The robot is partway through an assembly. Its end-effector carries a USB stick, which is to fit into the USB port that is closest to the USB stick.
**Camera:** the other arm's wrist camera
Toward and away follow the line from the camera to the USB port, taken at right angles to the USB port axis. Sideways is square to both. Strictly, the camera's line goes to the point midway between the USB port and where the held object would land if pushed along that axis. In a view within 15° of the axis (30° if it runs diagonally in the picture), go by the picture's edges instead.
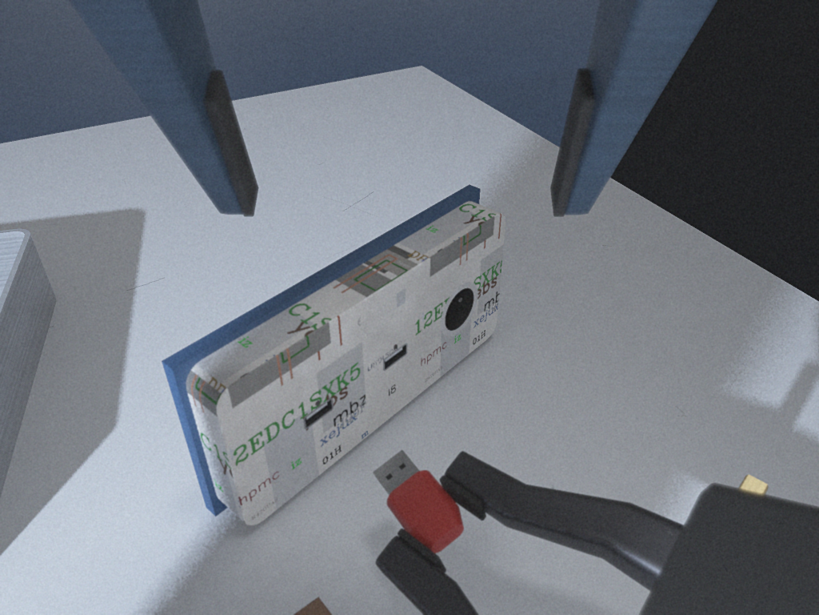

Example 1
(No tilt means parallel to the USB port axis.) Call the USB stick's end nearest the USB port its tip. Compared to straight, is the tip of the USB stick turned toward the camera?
No
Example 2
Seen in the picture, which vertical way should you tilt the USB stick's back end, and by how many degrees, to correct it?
Up, 13°
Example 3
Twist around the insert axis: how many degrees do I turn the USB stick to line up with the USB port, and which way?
19°, clockwise
